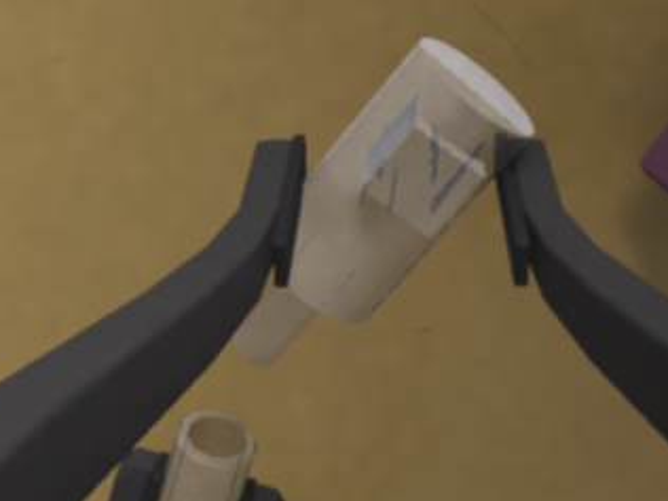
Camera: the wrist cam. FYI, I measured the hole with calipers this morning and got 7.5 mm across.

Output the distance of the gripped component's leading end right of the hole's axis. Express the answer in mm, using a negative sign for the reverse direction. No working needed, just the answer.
1.1
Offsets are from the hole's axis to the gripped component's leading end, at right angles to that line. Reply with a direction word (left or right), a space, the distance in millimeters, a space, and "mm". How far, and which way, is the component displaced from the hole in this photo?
right 1.1 mm
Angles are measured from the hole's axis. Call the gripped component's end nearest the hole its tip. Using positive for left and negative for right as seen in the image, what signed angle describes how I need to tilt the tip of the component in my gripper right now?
-21°
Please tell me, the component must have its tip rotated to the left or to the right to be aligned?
To the right.
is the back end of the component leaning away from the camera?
yes
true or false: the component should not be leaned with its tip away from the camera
false
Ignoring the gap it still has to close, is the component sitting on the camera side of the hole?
No
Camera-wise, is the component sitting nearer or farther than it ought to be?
farther
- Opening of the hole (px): (217, 436)
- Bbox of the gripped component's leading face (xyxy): [231, 326, 275, 368]
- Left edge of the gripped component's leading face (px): (231, 332)
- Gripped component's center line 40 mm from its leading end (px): (457, 108)
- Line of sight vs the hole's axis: 50°
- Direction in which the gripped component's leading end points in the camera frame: [-0.61, 0.75, 0.27]
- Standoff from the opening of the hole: 13.7 mm
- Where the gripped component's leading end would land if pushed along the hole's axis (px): (226, 434)
